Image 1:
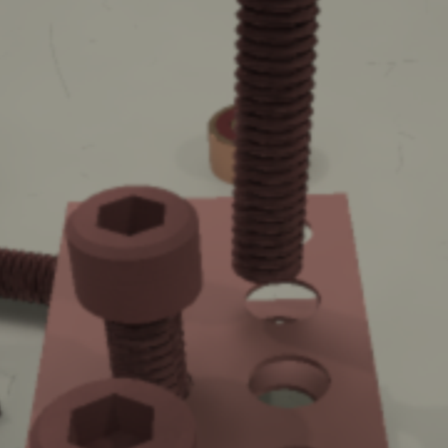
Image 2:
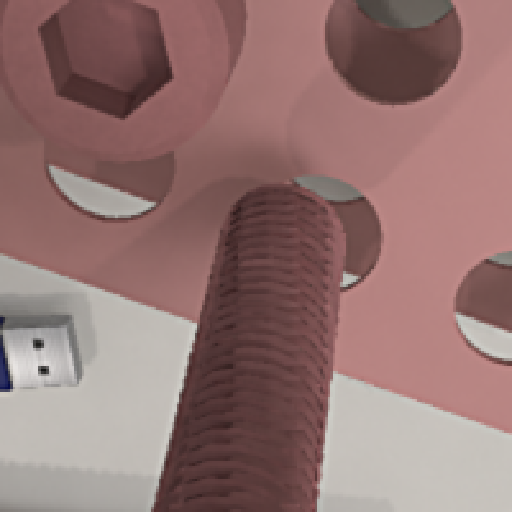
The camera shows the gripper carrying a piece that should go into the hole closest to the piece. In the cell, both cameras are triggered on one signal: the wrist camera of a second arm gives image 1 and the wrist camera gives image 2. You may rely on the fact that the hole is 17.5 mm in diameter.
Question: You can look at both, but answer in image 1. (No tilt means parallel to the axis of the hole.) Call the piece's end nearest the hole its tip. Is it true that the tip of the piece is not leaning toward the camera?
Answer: No
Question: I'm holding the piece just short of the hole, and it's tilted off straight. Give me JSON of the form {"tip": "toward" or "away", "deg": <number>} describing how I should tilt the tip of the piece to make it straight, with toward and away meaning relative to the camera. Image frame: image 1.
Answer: {"tip": "away", "deg": 3}
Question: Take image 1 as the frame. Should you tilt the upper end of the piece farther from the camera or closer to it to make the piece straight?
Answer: closer
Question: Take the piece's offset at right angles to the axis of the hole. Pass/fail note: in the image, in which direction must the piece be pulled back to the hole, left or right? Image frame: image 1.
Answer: Right
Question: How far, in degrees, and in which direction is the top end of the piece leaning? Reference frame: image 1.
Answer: 3° to the right
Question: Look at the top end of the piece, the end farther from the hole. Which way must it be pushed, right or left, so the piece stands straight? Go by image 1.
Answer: Left
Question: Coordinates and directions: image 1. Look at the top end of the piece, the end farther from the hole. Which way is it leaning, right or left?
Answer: Right
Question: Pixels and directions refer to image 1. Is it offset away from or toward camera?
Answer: Toward
